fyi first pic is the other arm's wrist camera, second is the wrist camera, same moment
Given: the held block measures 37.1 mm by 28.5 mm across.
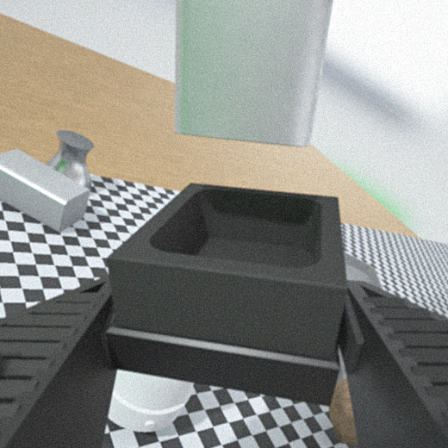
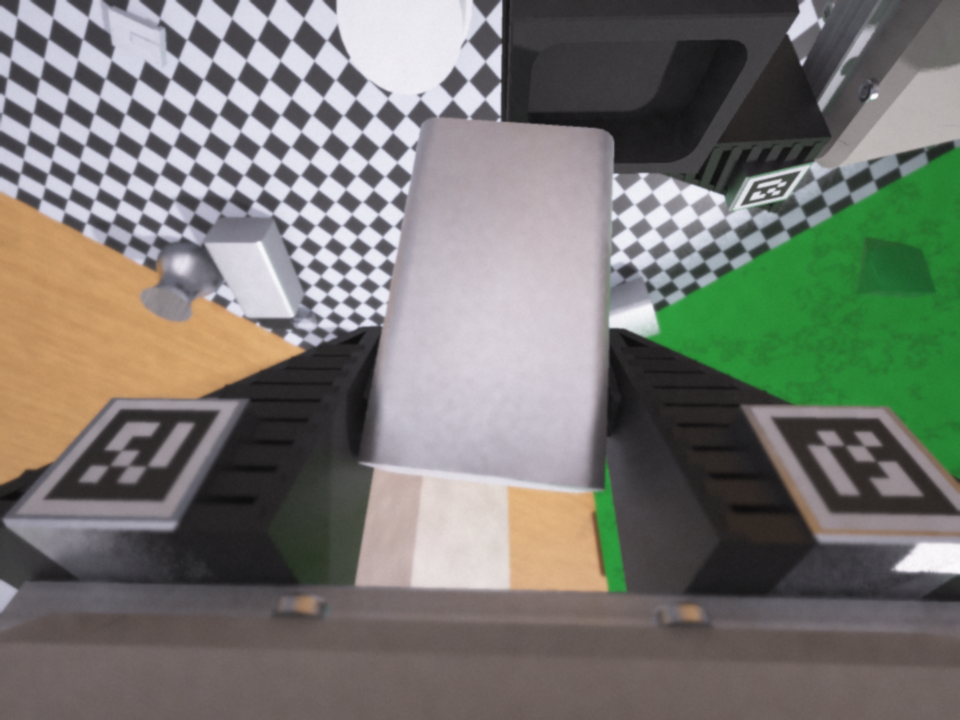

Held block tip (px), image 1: (250, 135)
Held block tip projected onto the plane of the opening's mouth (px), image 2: (512, 126)
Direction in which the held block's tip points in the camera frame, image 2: [0.11, -0.95, 0.29]
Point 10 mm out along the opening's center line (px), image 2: (625, 151)
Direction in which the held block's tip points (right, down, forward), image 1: [-0.08, 0.88, 0.47]
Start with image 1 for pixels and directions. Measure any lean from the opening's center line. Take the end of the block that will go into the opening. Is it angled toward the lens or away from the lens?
Toward the lens
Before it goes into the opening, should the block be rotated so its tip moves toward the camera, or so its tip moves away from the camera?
It should be rotated so its tip moves away from the camera.
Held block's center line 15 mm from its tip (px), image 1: (258, 62)
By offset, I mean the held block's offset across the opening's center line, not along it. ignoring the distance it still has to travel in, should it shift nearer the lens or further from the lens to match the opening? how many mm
nearer the lens, 23 mm
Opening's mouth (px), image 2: (622, 112)
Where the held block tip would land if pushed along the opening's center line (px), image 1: (247, 188)
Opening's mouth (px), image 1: (246, 219)
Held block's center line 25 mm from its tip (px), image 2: (501, 281)
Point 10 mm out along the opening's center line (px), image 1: (249, 170)
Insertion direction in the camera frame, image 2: [0.02, -0.96, 0.27]
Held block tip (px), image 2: (513, 176)
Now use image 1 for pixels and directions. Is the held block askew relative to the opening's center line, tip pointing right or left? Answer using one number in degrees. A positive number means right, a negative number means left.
-2
